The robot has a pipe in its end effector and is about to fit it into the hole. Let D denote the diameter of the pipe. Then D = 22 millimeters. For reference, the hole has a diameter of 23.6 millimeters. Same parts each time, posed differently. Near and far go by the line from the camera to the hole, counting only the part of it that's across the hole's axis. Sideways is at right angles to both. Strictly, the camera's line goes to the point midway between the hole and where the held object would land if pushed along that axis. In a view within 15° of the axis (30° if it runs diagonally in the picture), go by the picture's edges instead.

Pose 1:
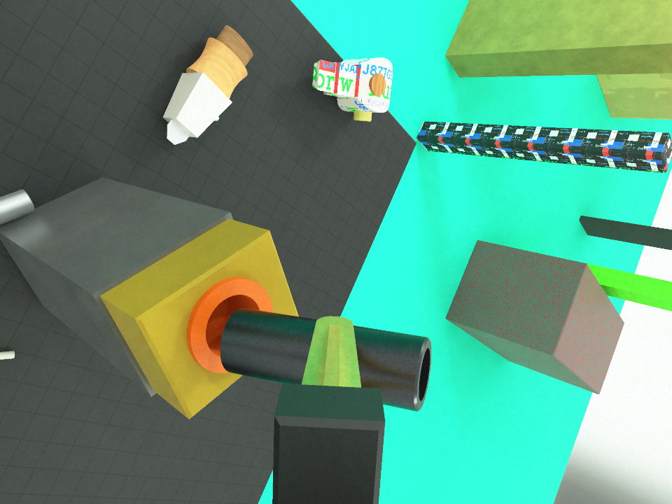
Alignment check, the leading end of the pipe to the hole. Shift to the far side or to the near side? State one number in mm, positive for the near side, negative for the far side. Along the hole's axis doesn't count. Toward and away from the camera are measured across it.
-4
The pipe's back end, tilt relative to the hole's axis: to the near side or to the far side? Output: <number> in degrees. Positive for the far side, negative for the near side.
18
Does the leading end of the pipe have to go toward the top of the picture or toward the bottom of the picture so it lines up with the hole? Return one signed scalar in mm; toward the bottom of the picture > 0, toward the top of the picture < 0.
-3
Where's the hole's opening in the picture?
(234, 326)
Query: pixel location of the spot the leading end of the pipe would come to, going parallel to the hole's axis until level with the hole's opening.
(220, 330)
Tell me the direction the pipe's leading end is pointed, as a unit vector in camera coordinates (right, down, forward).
[-0.93, -0.10, 0.34]

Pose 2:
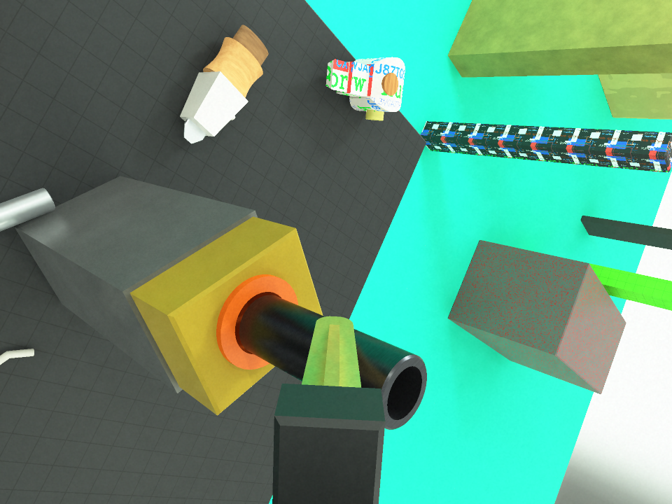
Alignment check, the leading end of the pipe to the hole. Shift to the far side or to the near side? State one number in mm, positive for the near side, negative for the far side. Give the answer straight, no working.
0
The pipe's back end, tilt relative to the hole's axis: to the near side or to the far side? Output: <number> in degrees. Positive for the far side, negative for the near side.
0
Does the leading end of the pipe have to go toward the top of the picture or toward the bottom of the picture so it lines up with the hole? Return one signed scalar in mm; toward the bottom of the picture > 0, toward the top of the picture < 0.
0
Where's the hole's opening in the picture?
(262, 323)
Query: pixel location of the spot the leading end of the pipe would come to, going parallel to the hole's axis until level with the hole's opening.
(262, 323)
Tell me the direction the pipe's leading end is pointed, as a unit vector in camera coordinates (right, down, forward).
[-0.71, -0.21, 0.68]

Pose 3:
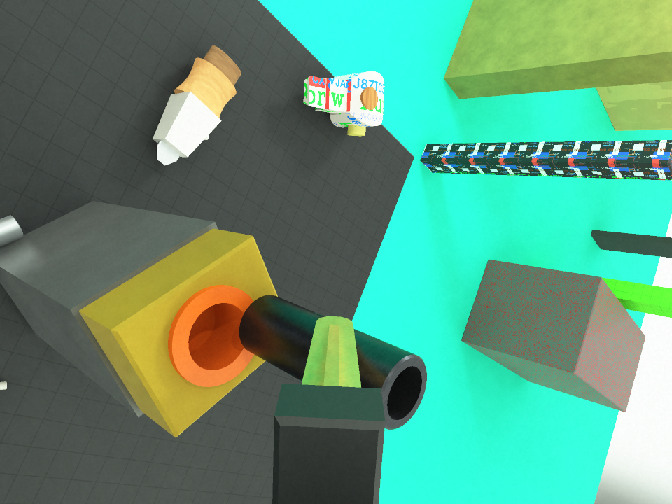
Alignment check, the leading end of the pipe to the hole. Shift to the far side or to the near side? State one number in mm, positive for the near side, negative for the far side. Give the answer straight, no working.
14
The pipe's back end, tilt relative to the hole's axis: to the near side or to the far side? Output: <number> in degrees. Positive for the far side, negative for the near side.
3
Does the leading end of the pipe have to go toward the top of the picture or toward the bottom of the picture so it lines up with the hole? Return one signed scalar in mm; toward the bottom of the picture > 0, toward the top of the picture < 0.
10
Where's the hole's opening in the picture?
(219, 336)
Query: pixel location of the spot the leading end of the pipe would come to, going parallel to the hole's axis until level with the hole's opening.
(259, 322)
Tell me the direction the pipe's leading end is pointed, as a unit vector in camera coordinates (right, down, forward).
[-0.71, -0.21, 0.68]

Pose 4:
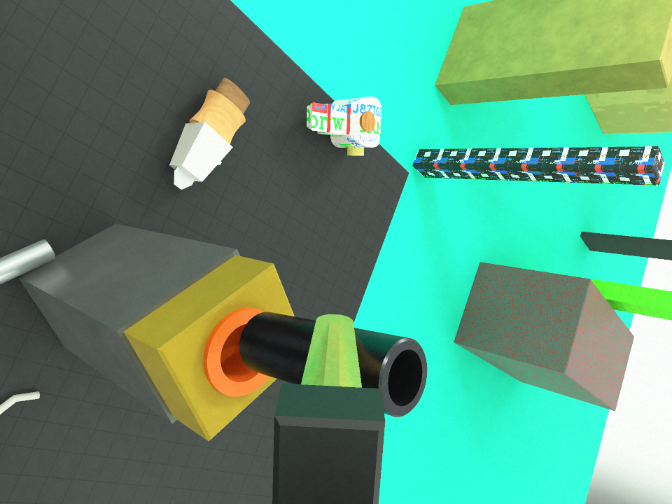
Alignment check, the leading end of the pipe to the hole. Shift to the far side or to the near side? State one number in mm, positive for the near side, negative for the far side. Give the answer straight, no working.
-9
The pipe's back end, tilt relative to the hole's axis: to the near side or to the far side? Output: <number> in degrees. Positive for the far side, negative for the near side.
-3
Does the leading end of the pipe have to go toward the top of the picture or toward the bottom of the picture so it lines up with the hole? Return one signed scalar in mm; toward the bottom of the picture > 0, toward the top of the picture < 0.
6
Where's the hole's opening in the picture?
(246, 352)
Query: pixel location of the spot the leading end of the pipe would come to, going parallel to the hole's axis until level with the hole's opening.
(236, 331)
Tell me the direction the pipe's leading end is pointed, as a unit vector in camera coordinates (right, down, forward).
[-0.71, -0.03, 0.70]

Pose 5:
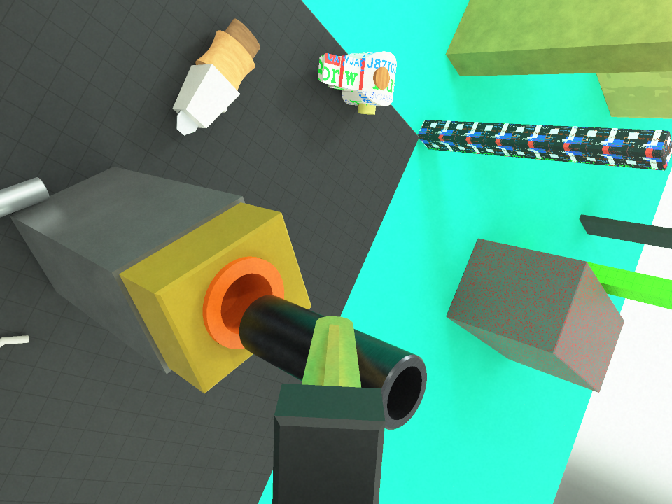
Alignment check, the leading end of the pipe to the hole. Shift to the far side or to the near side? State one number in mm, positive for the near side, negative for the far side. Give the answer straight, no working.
2
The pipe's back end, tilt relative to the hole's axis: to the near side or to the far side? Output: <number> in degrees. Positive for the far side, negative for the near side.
0
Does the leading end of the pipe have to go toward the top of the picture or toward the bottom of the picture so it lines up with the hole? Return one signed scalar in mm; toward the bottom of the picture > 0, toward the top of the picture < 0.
-4
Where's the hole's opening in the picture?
(247, 304)
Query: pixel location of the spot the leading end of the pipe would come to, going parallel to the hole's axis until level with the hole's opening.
(246, 315)
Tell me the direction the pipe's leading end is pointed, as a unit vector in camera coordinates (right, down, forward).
[-0.71, -0.21, 0.68]

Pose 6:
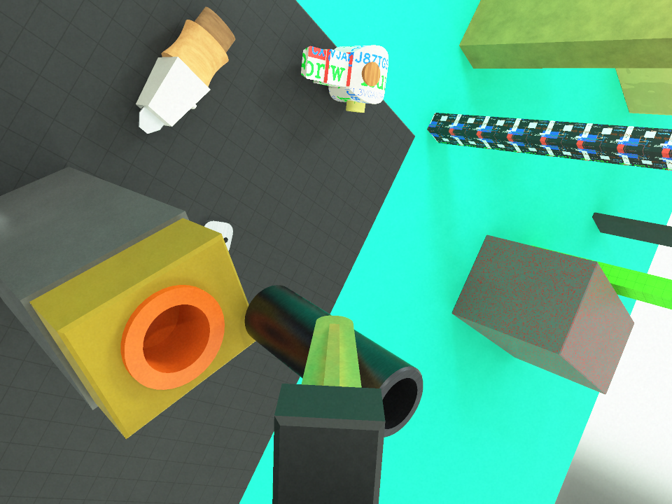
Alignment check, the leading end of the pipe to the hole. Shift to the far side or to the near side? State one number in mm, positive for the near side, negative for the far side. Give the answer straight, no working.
25
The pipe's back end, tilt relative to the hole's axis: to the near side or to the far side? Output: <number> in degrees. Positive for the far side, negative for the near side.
0
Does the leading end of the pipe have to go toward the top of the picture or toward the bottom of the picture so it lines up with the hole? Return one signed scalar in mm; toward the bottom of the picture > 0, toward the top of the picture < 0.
24
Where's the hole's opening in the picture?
(178, 338)
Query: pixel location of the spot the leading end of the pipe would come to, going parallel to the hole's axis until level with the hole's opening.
(263, 309)
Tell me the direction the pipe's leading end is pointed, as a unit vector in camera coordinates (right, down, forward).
[-0.64, -0.31, 0.70]

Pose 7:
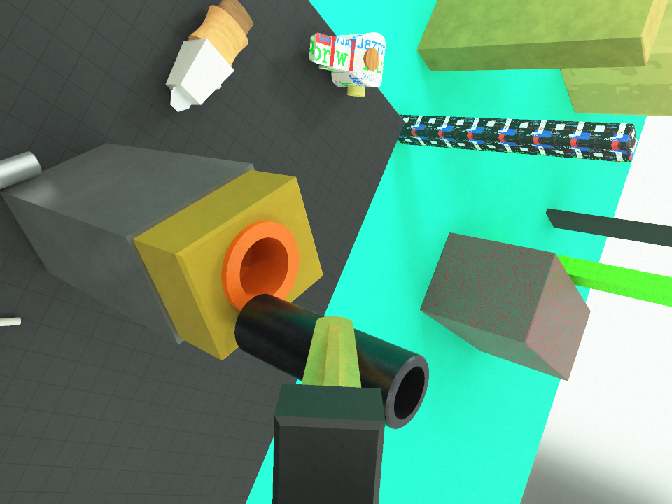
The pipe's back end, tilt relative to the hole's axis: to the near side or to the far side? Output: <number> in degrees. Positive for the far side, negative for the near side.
2
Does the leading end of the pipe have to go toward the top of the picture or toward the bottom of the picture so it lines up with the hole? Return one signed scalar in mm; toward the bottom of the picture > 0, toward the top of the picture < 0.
-19
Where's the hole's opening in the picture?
(265, 268)
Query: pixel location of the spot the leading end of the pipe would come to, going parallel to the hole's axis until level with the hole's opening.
(247, 318)
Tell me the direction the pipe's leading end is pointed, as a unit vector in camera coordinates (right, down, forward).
[-0.76, -0.22, 0.61]

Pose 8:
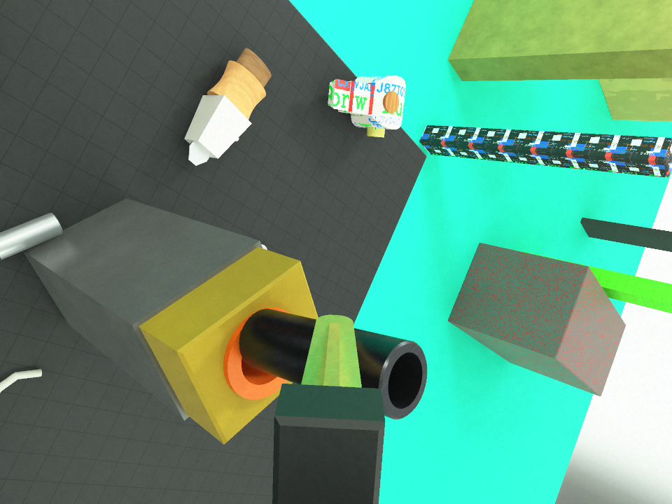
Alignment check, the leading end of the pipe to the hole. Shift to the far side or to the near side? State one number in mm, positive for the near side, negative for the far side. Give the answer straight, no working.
-7
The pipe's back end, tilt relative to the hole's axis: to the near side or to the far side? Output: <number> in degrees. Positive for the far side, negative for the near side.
-5
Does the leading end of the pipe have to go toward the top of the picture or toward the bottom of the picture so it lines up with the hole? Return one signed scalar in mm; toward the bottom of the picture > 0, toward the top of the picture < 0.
4
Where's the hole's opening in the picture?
(267, 354)
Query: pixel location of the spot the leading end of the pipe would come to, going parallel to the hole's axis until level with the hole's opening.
(261, 337)
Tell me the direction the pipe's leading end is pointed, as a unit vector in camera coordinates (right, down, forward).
[-0.71, -0.06, 0.70]
